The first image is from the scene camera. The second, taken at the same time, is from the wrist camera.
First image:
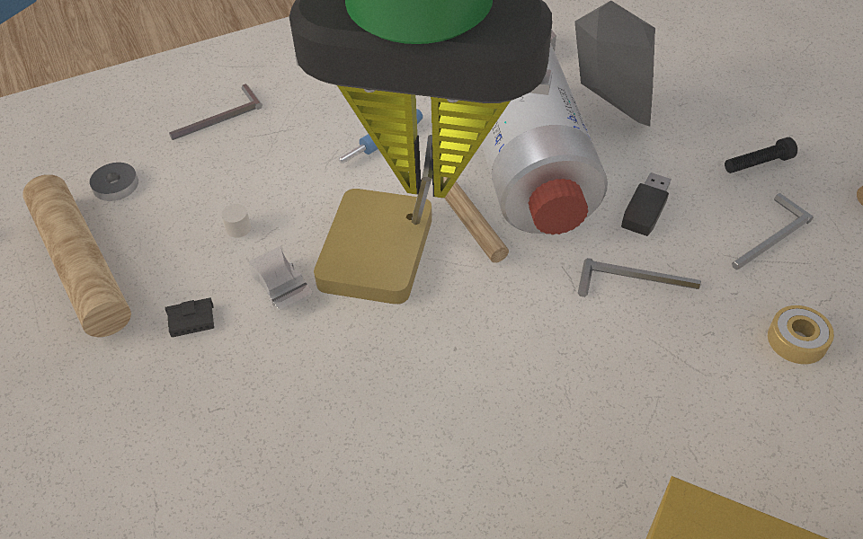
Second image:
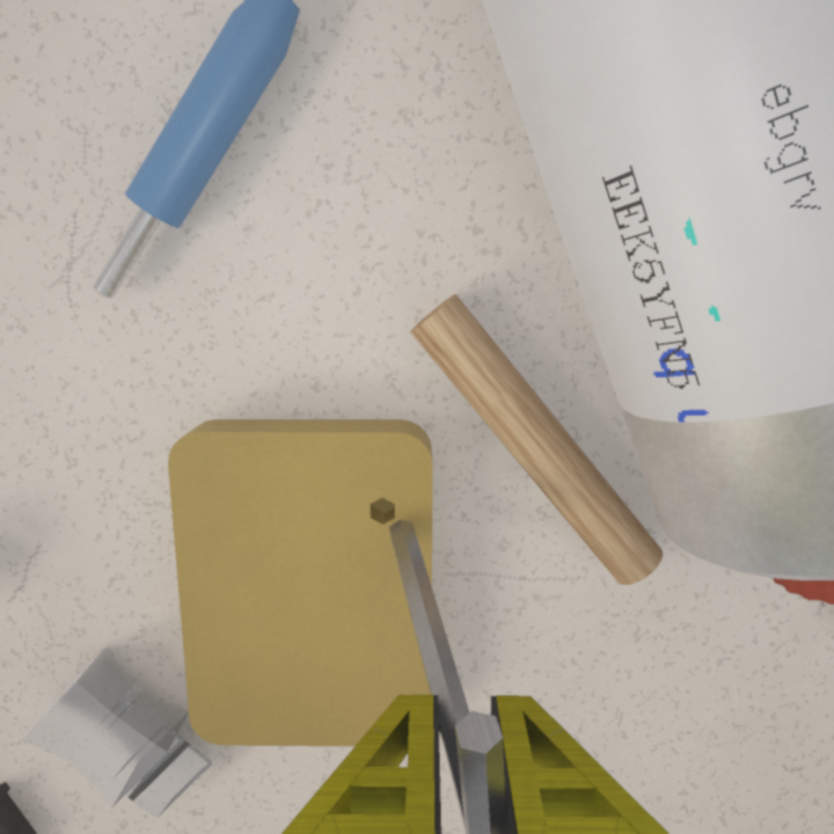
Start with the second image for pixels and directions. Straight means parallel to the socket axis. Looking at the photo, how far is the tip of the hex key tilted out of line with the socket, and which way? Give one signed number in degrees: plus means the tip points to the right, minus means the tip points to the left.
-15°
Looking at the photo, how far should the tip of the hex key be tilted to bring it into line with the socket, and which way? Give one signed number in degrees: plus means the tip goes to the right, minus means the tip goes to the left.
15°
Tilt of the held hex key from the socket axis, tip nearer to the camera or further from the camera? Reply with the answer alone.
Nearer
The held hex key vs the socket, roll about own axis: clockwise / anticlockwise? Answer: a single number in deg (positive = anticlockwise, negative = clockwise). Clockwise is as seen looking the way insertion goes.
7
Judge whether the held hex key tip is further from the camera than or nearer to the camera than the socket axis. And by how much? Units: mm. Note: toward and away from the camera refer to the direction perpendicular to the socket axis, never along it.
3 mm further
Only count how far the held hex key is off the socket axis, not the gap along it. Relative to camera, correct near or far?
Near
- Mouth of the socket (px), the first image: (410, 216)
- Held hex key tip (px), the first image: (415, 220)
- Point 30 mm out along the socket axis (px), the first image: (408, 175)
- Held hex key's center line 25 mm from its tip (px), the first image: (420, 201)
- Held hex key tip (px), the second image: (401, 528)
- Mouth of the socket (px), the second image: (382, 511)
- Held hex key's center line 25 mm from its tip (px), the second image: (429, 631)
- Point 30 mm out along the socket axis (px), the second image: (369, 584)
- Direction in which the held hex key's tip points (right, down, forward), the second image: [-0.20, -0.51, 0.84]
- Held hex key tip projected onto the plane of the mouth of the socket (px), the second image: (401, 527)
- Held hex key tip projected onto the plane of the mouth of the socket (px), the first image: (415, 221)
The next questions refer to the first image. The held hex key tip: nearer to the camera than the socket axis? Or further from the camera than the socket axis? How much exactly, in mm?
4 mm nearer
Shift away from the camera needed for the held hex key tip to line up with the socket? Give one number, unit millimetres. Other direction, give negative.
4
